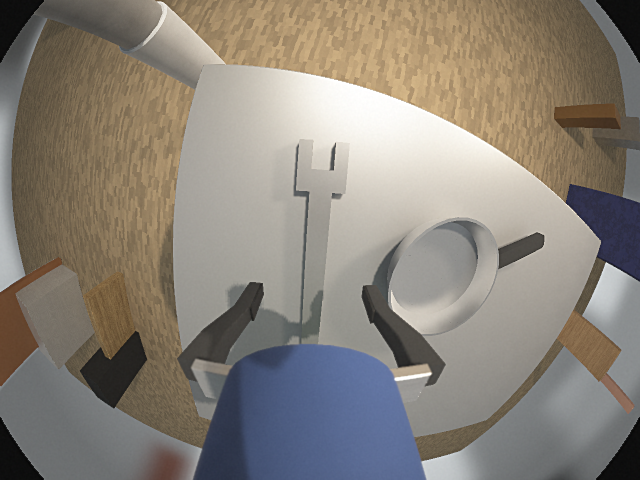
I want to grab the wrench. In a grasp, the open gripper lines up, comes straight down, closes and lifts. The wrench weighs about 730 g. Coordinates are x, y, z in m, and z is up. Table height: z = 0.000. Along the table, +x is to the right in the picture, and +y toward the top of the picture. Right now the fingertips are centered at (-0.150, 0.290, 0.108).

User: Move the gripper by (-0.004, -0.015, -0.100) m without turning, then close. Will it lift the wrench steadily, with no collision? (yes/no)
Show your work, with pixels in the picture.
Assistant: Open fingertips: (280, 255) and (341, 256)
Their height above the table: 0.008 m
Way in: clear.
The fingers overlap it by 0.006 m from their tips.
Width at the pads: 0.022 m
Once gripped, the pads press on it head-on.
Weight: about 730 g
Center of mass: (315, 255), 0.000 m horizontally from the middle of where it's gripped
The pads can hold that.
Answer: yes
